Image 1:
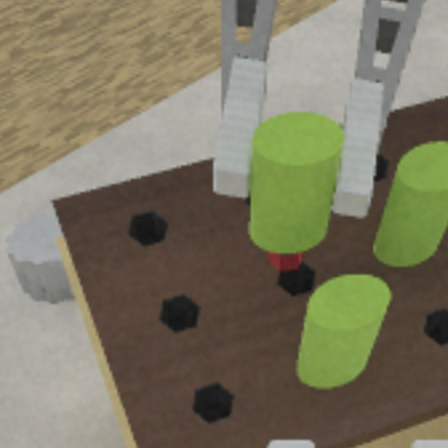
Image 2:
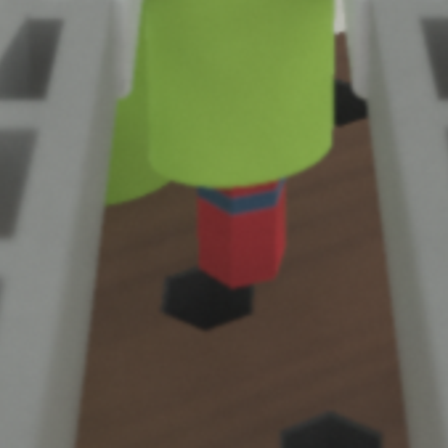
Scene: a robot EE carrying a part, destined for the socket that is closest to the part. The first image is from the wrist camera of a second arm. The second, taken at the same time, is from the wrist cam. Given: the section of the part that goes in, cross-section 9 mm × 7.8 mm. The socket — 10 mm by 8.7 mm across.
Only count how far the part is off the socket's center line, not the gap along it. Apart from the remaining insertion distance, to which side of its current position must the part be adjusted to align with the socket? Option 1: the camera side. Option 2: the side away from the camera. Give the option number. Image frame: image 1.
1
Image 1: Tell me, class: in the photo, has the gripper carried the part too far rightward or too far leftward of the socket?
It has carried it too far leftward.
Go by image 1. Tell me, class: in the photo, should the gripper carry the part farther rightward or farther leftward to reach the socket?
It should carry it farther rightward.
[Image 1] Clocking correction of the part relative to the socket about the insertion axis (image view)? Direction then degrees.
CCW 11 deg
